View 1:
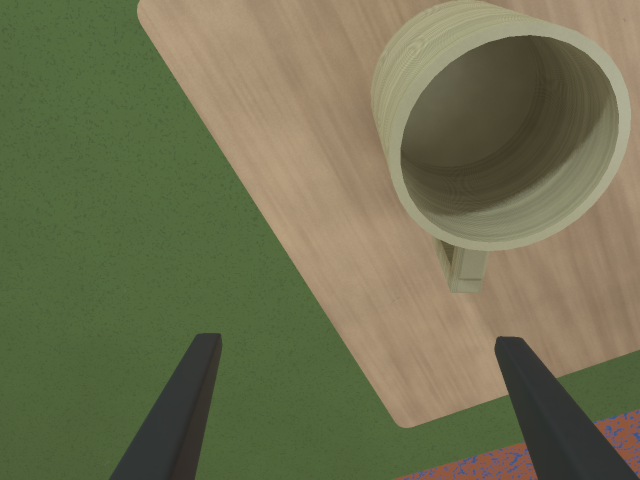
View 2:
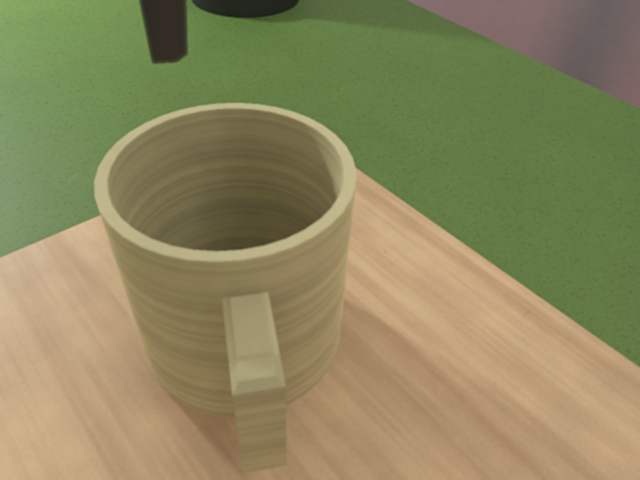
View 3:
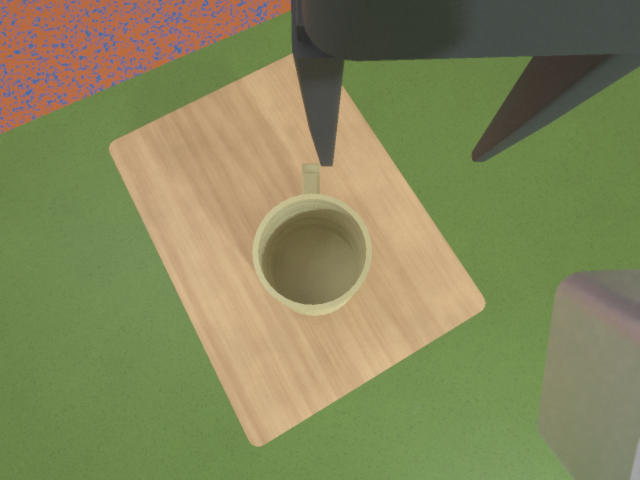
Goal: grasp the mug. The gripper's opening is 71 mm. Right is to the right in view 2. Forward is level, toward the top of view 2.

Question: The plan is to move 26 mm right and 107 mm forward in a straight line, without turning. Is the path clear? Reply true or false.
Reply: true
